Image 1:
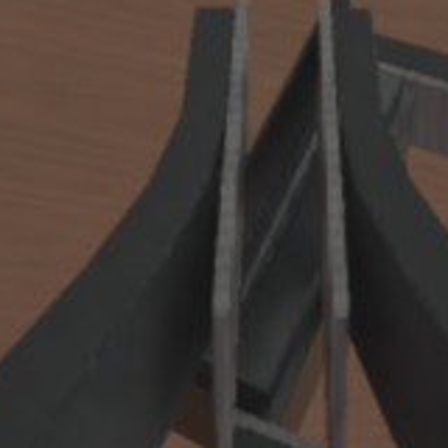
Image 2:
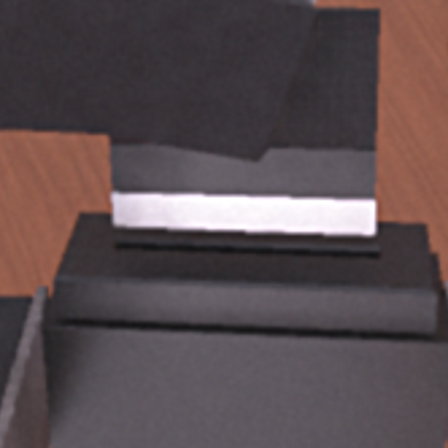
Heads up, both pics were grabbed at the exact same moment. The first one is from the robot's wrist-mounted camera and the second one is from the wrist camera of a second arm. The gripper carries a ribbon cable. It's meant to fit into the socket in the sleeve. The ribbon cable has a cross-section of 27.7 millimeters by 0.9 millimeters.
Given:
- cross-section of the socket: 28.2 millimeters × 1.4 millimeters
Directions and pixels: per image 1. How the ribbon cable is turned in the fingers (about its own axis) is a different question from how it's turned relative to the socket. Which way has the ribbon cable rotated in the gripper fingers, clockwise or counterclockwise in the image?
Clockwise
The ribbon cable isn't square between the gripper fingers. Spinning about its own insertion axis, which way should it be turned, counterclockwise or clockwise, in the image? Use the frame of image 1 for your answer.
counterclockwise
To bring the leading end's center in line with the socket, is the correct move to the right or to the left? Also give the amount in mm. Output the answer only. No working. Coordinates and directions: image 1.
0.1 mm right
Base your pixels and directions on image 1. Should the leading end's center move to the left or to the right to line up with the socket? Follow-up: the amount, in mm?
0.1 mm right
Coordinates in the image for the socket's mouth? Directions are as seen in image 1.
x=294, y=194
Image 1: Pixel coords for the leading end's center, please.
x=293, y=185
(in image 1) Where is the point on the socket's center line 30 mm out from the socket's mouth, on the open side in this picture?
x=297, y=50
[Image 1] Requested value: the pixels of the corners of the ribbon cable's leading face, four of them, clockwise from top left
x=336, y=86, x=343, y=89, x=243, y=300, x=236, y=297
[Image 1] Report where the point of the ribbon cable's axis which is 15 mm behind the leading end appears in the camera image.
x=295, y=117
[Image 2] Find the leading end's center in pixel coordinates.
x=243, y=227
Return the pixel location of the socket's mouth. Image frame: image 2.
x=246, y=248
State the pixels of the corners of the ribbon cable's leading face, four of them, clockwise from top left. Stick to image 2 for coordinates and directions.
x=118, y=220, x=371, y=229, x=371, y=234, x=117, y=225
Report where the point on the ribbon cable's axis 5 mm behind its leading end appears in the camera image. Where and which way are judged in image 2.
x=242, y=186
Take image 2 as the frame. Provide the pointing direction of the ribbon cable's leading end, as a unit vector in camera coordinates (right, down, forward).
[0.02, 0.94, 0.35]
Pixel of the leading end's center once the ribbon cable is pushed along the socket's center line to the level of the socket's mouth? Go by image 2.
x=243, y=248
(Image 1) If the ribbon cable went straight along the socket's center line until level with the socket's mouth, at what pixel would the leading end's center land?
x=293, y=196
